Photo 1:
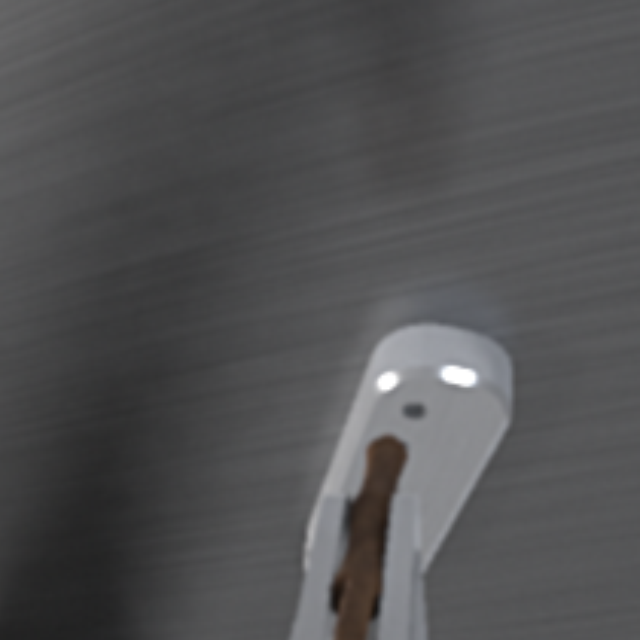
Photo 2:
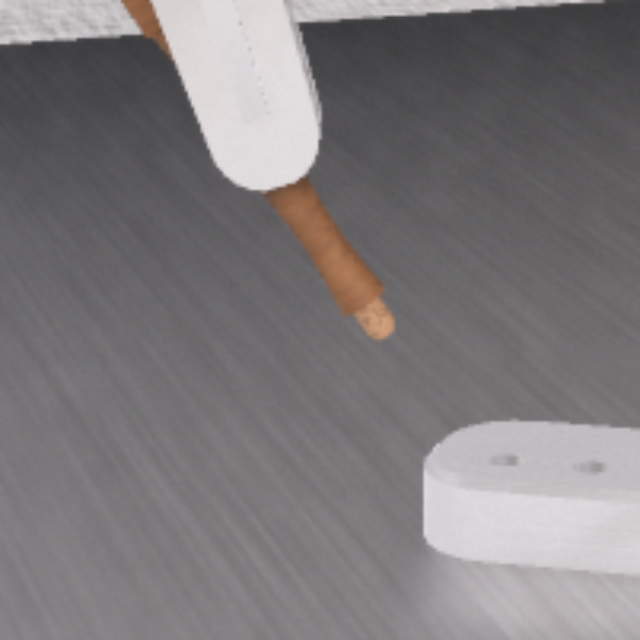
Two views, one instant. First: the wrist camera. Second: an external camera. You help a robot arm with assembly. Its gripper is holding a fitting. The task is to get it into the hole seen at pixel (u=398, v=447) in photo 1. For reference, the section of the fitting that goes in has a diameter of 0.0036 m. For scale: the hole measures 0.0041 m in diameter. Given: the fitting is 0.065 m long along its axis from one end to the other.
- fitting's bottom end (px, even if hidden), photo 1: [389, 443]
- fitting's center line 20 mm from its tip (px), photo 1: [376, 503]
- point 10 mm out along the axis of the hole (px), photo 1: [394, 498]
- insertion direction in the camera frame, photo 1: [0.01, -0.80, 0.60]
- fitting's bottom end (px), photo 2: [385, 333]
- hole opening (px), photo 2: [591, 467]
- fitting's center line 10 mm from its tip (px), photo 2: [338, 263]
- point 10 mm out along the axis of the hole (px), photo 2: [590, 385]
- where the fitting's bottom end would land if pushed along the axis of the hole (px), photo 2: [388, 470]
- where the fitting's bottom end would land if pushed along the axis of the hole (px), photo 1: [395, 353]
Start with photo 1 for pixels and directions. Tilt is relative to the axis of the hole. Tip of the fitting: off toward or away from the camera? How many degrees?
Away, 32°
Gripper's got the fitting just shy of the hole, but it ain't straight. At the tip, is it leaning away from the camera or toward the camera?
Away
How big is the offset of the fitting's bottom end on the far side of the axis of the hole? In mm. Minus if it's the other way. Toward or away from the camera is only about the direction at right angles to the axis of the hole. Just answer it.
-23.4
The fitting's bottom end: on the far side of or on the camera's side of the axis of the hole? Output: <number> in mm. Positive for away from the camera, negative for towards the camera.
-23.4
